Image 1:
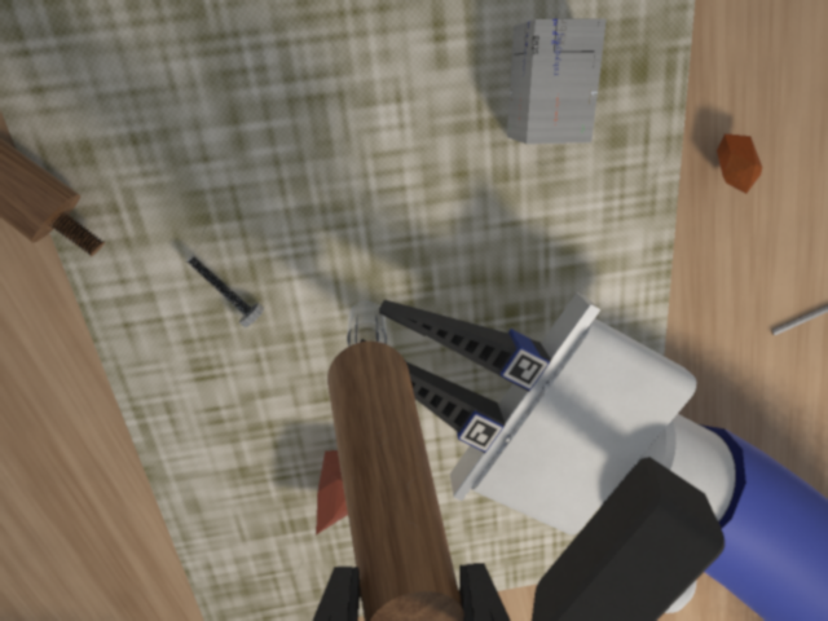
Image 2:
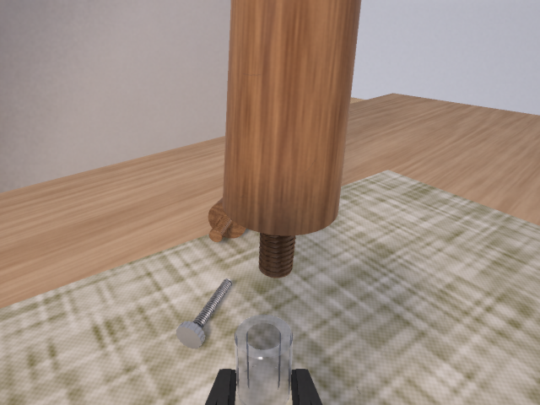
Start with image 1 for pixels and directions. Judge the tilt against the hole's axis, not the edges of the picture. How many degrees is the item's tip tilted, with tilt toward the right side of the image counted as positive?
-4.9°
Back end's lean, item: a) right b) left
a
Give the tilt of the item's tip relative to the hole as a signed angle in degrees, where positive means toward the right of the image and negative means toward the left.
-4.9°
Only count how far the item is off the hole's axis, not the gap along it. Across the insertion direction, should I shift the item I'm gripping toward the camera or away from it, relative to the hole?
I should shift it away from the camera.
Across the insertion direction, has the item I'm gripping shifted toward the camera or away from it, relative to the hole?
It has shifted toward the camera.
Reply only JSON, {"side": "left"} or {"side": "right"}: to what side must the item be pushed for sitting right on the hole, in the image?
{"side": "right"}
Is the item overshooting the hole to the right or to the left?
left
